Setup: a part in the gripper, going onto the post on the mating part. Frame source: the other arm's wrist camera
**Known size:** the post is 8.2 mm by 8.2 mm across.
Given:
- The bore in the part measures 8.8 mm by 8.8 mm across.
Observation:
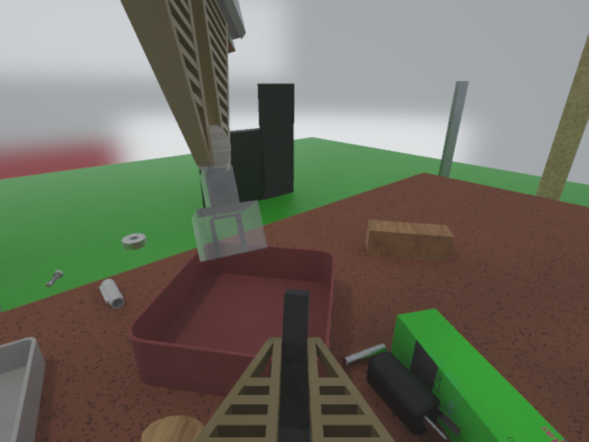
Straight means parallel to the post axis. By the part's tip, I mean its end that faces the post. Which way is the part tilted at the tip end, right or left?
Right

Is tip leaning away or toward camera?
toward

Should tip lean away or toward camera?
away

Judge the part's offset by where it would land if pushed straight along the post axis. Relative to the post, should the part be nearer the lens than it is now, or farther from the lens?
Farther

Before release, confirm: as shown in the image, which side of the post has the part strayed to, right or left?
Left
